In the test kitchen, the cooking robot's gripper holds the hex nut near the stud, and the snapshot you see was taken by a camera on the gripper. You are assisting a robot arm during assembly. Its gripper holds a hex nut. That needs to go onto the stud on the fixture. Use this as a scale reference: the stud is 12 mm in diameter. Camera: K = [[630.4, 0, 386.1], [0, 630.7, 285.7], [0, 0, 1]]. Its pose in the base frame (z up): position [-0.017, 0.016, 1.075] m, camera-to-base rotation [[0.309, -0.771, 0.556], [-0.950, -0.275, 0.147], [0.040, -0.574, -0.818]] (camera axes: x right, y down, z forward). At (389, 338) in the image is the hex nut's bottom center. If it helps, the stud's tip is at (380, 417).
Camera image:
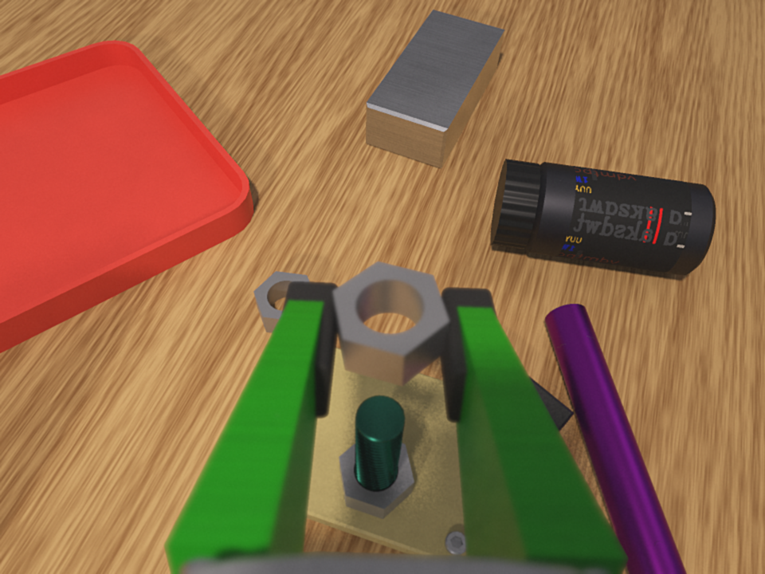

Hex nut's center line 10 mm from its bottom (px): (389, 306)
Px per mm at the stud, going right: 4.3
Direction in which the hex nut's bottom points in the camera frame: [-0.01, 0.64, 0.77]
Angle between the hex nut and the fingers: 73°
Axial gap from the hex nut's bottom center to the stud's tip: 32 mm
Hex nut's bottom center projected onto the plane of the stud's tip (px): (383, 406)
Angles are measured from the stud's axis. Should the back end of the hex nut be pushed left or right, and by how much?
Right, 2°
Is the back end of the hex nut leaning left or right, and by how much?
Left, 2°
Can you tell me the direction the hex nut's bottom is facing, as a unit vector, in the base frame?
[-0.07, -0.05, -1.00]
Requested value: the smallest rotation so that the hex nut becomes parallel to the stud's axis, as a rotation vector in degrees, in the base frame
[3, -4, 0]
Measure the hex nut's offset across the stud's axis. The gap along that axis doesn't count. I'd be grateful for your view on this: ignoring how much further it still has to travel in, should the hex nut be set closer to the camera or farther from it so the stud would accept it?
closer
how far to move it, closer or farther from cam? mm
closer, 3 mm
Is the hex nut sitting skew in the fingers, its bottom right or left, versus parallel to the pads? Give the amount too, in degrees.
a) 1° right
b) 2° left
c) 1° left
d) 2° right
d
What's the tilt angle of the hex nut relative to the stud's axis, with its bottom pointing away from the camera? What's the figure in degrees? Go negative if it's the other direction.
-5
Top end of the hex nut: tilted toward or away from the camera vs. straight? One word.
away
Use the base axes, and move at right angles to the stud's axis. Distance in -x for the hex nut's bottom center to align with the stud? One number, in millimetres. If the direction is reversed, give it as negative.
3
